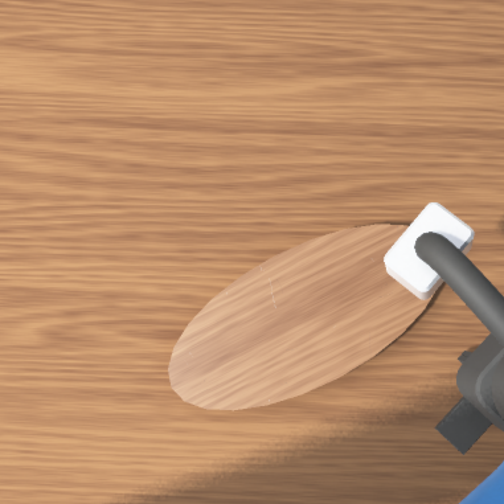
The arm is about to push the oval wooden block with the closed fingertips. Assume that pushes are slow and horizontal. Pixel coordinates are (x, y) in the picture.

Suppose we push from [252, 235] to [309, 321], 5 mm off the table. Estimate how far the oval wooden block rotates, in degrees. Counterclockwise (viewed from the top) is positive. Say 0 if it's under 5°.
0

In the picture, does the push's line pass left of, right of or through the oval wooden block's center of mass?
Through it
